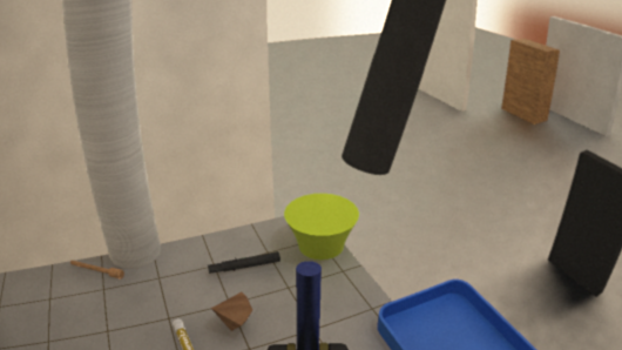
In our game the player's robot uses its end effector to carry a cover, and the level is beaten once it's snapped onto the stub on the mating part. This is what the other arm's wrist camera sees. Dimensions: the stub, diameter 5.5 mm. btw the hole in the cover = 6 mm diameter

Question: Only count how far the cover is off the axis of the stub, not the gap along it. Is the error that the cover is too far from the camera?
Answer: Yes
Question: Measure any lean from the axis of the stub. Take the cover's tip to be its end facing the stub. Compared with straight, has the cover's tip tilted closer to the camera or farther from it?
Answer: Closer to the camera.
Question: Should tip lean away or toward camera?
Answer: away
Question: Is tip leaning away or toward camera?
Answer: toward
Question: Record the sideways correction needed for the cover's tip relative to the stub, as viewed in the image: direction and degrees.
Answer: Right, 15°
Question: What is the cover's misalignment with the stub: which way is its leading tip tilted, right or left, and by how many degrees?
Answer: Left, 15 degrees
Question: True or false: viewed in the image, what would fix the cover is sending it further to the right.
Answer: False
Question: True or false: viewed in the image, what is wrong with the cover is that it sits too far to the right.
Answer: True
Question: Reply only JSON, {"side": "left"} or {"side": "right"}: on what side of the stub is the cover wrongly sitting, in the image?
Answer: {"side": "right"}
